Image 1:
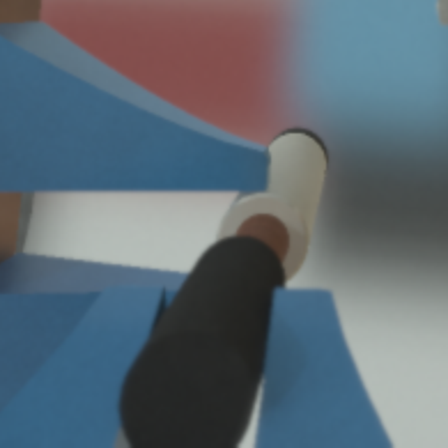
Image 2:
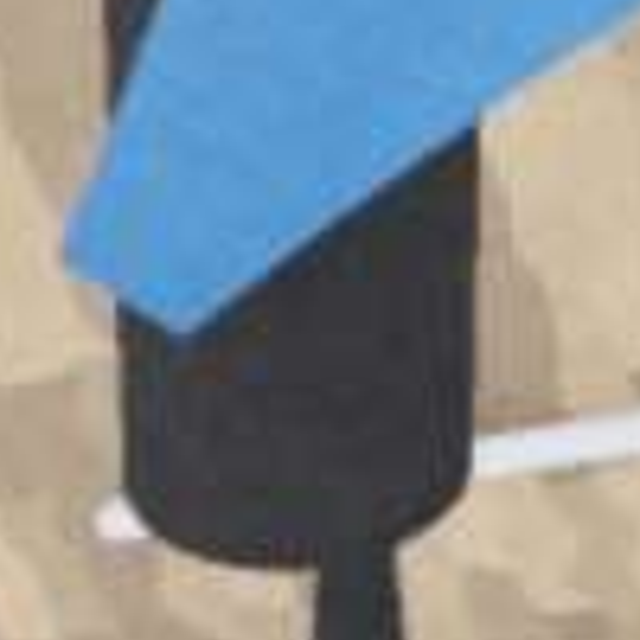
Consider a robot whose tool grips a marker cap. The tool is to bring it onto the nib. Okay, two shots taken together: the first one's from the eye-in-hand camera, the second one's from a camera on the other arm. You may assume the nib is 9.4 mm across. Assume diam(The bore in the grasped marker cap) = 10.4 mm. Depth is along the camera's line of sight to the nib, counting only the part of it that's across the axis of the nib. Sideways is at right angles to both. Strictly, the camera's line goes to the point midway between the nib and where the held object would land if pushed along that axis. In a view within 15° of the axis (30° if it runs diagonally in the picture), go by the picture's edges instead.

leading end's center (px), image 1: (238,284)
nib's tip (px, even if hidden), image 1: (239,294)
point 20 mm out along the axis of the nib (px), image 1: (214,354)
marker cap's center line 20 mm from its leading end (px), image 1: (211,346)
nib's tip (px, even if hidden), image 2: (356,531)
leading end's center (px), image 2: (301,471)
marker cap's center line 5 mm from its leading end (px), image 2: (300,359)
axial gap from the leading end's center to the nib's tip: 2.6 mm
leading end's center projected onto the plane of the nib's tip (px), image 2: (302,529)
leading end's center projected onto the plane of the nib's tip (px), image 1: (241,278)
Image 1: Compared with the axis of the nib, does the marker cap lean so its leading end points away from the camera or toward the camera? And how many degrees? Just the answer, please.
toward, 1 degree
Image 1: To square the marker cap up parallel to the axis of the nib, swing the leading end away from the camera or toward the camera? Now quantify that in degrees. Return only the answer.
away, 1 degree
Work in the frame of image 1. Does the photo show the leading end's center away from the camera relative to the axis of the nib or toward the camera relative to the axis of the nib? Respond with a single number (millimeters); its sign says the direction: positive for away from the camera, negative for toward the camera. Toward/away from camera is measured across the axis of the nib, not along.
-2.0
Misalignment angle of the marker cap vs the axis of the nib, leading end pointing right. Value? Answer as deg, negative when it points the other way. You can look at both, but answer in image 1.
0
